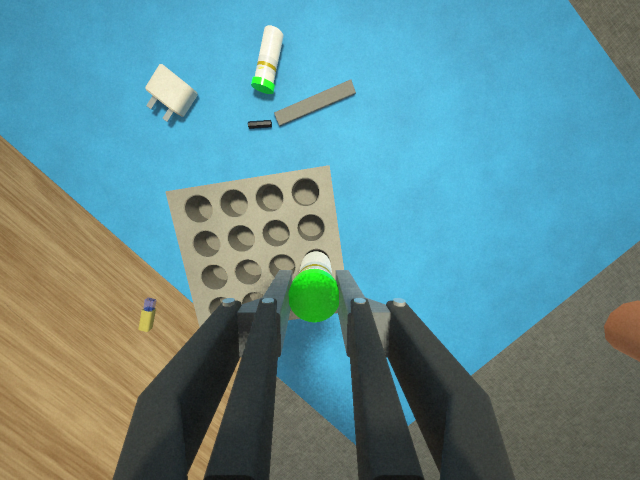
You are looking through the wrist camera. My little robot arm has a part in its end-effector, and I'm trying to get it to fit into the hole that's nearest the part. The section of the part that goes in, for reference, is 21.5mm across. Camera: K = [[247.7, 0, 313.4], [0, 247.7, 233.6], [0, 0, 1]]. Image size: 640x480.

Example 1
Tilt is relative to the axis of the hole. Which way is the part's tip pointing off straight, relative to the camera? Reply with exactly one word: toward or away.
away

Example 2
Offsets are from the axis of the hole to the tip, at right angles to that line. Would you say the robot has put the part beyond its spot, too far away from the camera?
No
